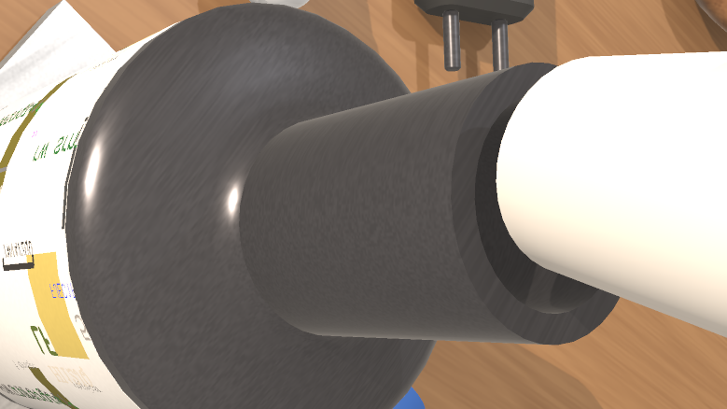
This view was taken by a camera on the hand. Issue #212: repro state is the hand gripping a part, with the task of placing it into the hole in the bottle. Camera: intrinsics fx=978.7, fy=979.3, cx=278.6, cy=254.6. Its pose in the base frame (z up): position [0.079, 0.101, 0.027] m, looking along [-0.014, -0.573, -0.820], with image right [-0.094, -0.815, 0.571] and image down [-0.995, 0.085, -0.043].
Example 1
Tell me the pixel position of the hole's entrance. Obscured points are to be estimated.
x=552, y=203

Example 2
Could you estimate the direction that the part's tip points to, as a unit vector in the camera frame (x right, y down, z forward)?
[-0.38, -0.19, 0.90]

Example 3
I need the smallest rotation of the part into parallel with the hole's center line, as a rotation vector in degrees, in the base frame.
[13, 12, 0]

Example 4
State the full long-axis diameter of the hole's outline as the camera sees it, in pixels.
220 px

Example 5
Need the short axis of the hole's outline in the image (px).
145 px

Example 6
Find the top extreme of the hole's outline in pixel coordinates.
x=540, y=93

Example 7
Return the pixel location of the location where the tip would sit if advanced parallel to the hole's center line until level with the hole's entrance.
x=537, y=174

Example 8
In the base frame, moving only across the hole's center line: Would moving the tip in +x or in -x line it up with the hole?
-x

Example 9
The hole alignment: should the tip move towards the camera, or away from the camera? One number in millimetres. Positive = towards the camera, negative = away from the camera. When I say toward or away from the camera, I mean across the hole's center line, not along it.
-1.9

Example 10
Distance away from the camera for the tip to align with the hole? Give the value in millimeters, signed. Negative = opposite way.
+1.9

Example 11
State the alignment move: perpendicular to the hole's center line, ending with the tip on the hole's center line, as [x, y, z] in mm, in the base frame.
[-3.1, -2.0, 0.0]

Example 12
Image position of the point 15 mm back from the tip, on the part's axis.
x=705, y=187

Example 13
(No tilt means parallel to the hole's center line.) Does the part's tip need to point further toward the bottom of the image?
Yes

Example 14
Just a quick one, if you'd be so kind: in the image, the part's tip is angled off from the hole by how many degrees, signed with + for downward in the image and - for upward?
-12°

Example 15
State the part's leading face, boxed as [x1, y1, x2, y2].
[496, 57, 672, 274]

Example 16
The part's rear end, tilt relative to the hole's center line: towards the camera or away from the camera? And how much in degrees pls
towards, 14 degrees

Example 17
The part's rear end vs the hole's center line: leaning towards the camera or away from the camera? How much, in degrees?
towards, 14 degrees

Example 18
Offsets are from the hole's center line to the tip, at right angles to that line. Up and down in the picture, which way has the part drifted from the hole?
Up

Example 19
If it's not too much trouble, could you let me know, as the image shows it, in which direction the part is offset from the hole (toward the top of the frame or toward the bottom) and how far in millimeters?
Toward the top of the frame, 3.2 mm

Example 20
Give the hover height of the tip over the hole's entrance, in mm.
6.4 mm

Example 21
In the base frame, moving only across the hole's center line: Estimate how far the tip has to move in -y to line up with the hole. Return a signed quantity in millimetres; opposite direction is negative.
+2.0

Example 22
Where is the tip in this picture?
x=588, y=167
